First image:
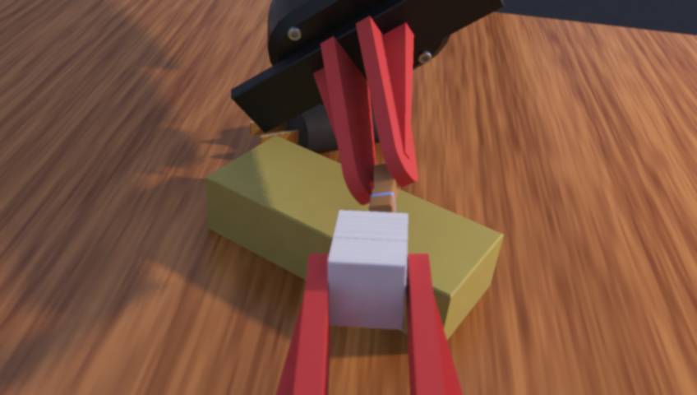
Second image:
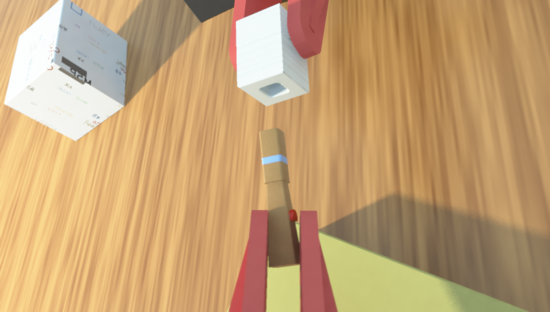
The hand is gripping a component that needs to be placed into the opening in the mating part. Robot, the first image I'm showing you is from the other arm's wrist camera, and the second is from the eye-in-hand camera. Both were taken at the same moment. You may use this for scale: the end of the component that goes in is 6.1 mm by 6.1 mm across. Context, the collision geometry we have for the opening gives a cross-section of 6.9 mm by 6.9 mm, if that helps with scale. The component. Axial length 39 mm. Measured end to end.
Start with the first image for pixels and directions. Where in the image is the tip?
x=381, y=216
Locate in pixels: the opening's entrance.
x=372, y=241
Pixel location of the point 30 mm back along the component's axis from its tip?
x=386, y=183
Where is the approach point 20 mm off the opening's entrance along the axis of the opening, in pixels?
x=377, y=205
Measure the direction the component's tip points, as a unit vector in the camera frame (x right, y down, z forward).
[-0.09, 0.30, -0.95]
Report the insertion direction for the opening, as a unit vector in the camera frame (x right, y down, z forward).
[-0.09, 0.42, -0.90]
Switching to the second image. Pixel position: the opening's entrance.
x=274, y=90
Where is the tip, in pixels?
x=271, y=131
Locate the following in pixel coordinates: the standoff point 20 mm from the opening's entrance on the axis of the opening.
x=276, y=150
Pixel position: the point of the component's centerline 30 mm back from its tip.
x=282, y=232
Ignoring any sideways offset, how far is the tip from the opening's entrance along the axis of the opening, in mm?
13.5 mm
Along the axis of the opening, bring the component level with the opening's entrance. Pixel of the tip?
x=269, y=91
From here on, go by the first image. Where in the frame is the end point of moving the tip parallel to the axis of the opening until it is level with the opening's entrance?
x=379, y=241
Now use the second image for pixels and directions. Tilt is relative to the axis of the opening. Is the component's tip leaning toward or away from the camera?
It's leaning toward the camera.
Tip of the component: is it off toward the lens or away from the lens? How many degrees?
Toward the lens, 6.6°
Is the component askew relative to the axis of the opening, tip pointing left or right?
left
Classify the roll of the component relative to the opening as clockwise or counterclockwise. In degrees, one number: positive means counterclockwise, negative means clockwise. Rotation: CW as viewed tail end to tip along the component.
-10.0
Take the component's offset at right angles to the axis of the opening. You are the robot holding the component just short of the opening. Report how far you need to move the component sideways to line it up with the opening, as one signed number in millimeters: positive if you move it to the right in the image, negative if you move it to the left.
+1.3 mm
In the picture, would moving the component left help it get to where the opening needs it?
No
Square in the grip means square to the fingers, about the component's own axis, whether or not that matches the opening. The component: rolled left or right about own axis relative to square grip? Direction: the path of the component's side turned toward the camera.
left
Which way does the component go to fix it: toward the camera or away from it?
Toward the camera, 0.7 mm.
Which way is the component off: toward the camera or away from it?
Away from the camera, 0.7 mm.
